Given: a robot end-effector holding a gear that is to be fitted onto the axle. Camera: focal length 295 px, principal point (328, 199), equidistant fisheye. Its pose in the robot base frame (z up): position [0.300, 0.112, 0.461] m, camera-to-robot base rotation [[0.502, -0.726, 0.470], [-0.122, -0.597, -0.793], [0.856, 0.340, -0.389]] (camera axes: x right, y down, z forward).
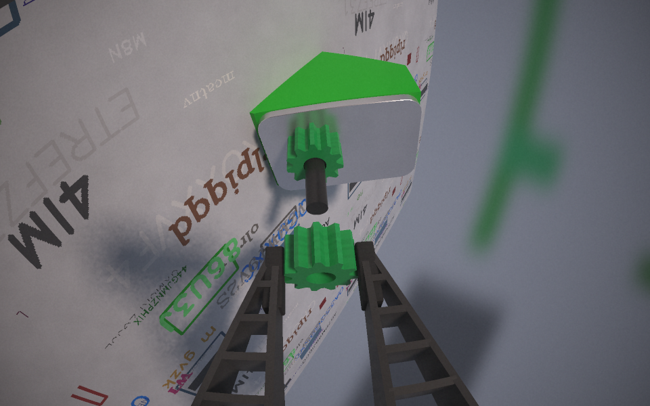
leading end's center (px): (318, 240)
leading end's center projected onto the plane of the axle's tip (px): (317, 208)
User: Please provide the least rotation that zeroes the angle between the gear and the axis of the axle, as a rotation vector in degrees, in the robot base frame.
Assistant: [0, 0, 0]
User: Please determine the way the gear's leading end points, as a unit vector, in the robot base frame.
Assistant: [0.83, 0.00, -0.56]
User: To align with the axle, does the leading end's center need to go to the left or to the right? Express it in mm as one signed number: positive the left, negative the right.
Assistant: 0.0
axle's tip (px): (317, 208)
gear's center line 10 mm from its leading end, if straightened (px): (320, 259)
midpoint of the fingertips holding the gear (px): (319, 250)
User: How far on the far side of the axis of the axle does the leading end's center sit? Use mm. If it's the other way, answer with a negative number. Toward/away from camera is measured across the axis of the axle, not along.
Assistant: -0.2
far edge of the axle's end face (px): (317, 214)
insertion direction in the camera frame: [-0.07, -0.79, 0.61]
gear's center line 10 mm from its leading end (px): (320, 259)
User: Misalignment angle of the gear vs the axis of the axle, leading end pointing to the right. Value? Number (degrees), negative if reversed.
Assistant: 0.0
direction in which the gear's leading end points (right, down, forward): [-0.07, -0.79, 0.61]
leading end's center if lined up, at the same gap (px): (318, 241)
